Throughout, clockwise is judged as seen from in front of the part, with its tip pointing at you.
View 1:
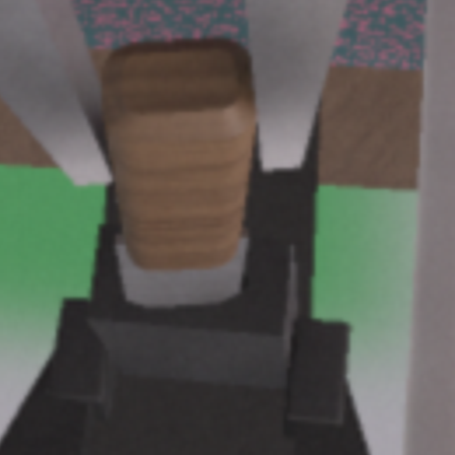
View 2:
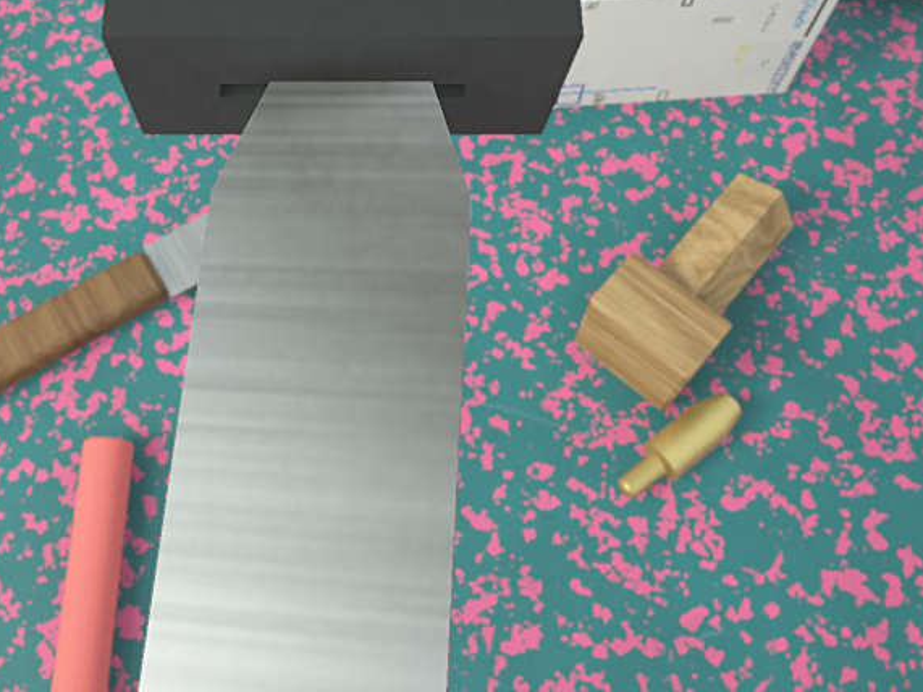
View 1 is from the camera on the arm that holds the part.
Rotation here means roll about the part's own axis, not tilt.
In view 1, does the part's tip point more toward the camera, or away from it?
Away
